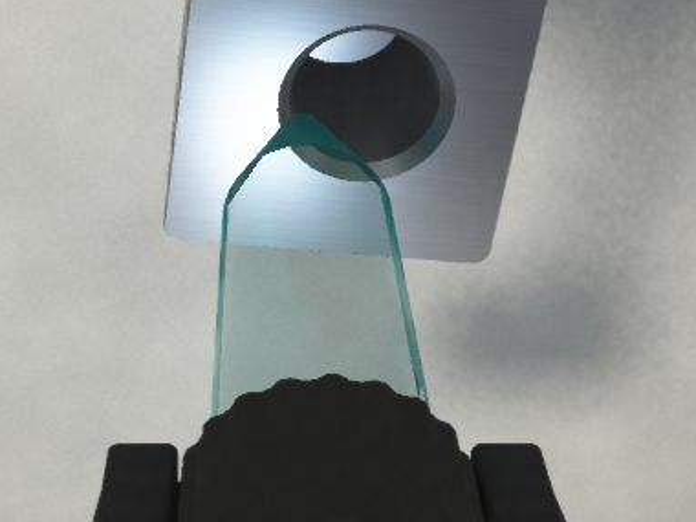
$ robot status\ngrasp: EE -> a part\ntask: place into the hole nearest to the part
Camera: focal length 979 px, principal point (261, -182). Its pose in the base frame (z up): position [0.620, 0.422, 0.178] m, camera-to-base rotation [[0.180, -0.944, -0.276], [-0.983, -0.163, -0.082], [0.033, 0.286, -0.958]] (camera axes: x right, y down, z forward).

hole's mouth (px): (366, 105)
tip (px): (301, 128)
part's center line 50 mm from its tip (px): (319, 409)
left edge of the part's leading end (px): (283, 131)
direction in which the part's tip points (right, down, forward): [0.00, -0.28, 0.96]
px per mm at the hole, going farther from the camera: 5.7
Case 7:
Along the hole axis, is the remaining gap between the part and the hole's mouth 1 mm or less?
yes
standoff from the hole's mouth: 0.0002 m
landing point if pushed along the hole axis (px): (301, 127)
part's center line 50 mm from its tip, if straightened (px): (335, 410)
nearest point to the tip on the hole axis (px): (366, 106)
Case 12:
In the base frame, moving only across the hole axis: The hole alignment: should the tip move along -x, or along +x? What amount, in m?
+x, 0.0055 m
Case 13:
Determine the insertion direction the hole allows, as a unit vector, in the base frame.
[0.00, 0.00, -1.00]
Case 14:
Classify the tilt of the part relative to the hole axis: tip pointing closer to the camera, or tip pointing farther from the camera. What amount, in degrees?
farther, 1 degree
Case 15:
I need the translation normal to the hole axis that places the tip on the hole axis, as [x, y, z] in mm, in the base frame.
[5.5, -9.1, 0.0]
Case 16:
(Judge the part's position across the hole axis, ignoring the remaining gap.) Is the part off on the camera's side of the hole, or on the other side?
the other side
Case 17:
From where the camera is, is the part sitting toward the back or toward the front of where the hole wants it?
back
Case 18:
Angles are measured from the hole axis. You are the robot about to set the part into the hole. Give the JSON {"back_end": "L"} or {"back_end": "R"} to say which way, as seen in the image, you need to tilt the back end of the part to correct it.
{"back_end": "R"}
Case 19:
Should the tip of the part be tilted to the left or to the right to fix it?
The tip should be tilted to the left.
